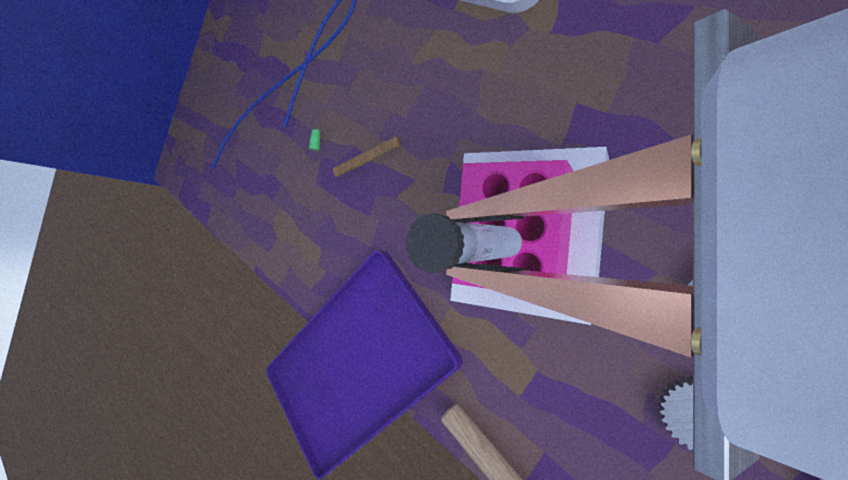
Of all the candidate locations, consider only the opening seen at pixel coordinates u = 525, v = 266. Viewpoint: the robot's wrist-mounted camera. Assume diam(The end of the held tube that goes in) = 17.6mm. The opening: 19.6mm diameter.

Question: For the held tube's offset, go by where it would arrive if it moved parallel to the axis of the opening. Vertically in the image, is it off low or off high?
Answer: High
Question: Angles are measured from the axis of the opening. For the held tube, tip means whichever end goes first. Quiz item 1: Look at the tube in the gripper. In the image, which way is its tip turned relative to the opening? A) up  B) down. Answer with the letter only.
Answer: A
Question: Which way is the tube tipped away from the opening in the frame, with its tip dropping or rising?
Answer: rising
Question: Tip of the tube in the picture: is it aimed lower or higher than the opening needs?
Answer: higher
